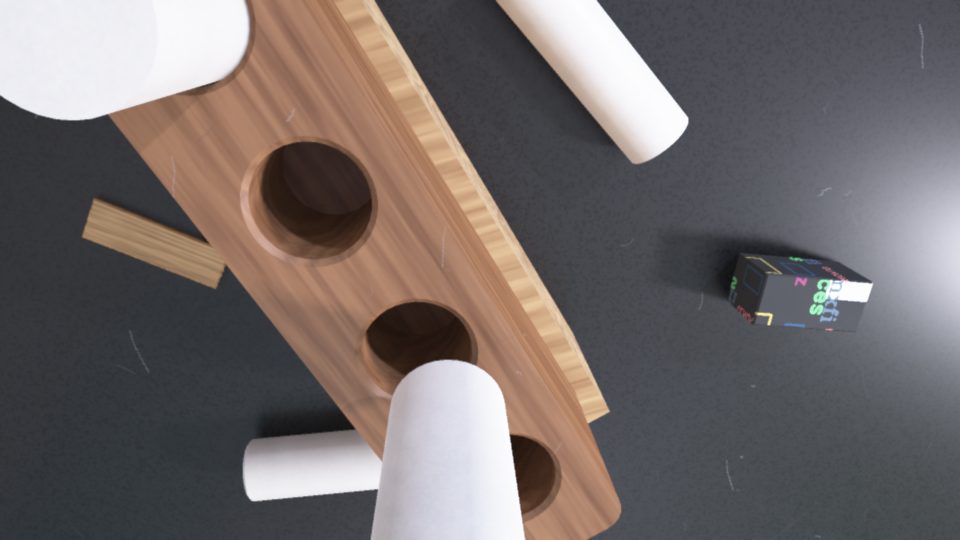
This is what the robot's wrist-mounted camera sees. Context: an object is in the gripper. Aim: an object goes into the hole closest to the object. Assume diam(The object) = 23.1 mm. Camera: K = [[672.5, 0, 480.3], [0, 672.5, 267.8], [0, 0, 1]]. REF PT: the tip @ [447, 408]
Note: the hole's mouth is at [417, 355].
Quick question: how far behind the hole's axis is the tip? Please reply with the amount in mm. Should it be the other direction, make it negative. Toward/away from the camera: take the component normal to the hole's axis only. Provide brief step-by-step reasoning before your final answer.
Tip at [447, 408], hole at [417, 355]
Gap along the axis ≈ 9.9 mm
Pushed straight in, it lands at [446, 383]
Its miss has a component of 29.3 px away from the viewer
Scale that way ≈ 4.12 px/mm
Offset = 29.3 / 4.12 = 7.1 mm
So: 7.1
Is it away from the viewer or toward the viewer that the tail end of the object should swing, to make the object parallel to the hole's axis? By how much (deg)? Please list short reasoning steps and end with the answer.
If it were straight, the object would be seen about 32° from end-on
It's seen about 32° from end-on
Its tail end leans 32 - 32 = 0°
So: 0°
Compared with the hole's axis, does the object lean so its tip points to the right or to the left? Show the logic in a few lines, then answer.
Tip at [447, 408]
30 mm back along its center line: [447, 508]
If it were straight, that would be at [453, 508]
The difference has a component of 6.1 px to the left
At about 6.19 px/mm, that's 6.1 / 6.19 = 1.0 mm
Its tail end leans asin(1.0 / 30) = 2° that way, so its tip points to the right
So: right
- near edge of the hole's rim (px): [415, 304]
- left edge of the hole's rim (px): [360, 356]
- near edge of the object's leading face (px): [447, 362]
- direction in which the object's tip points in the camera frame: [-0.05, -0.35, 0.94]
